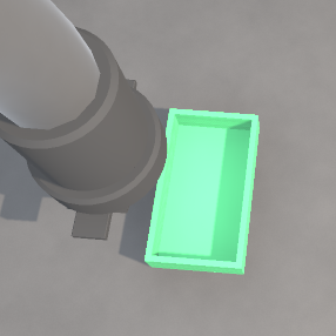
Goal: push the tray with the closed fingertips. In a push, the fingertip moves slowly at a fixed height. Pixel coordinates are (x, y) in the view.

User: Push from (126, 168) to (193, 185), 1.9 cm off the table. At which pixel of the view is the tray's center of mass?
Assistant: (206, 191)

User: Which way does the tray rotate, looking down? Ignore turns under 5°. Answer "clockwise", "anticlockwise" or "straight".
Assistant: straight
